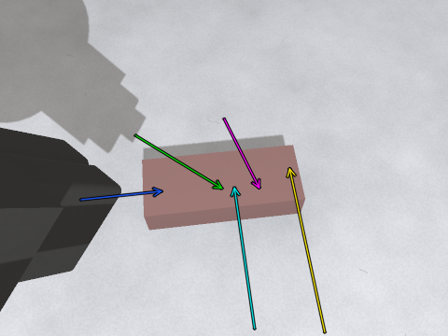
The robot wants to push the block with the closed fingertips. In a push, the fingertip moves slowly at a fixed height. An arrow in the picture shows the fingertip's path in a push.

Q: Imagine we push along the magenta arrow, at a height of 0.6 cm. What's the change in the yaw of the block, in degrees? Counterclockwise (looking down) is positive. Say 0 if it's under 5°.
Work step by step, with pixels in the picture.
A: The push goes from (224, 118) to (259, 187).
In the picture, it goes mostly down.
The center of mass is at (222, 186).
The push's line passes right of the center of mass.
Pushing down, right of the center of mass, turns it clockwise.
Answer: -42
